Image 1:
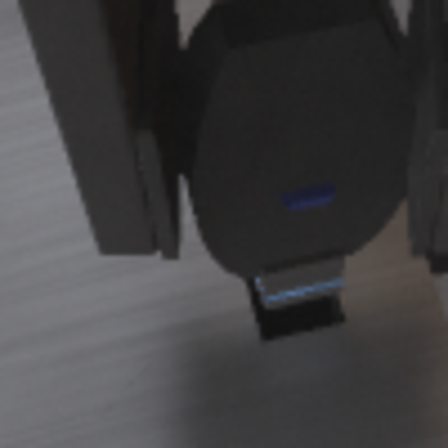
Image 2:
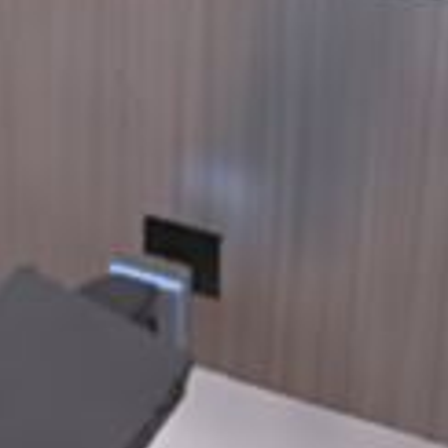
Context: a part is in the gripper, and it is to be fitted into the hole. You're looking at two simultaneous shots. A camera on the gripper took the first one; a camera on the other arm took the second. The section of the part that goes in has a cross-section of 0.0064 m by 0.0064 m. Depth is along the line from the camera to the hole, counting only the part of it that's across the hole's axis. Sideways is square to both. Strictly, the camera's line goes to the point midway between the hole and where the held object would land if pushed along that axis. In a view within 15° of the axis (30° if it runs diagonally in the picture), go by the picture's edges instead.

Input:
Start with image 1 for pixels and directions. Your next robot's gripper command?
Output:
It's lined up and straight, so push it straight in.
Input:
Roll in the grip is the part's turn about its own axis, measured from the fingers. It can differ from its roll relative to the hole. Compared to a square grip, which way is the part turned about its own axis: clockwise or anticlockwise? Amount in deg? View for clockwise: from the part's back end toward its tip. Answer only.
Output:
14° anticlockwise
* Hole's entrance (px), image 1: (293, 294)
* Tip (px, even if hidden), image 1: (293, 276)
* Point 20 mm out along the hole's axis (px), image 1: (291, 183)
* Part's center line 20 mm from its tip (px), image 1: (293, 158)
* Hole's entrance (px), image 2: (181, 257)
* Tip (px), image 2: (165, 279)
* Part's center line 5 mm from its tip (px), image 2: (141, 312)
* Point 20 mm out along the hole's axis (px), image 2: (82, 389)
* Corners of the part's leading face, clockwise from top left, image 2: (142, 253), (188, 266), (188, 306), (142, 292)
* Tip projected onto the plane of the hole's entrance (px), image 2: (182, 257)
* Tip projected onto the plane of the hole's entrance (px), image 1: (293, 294)
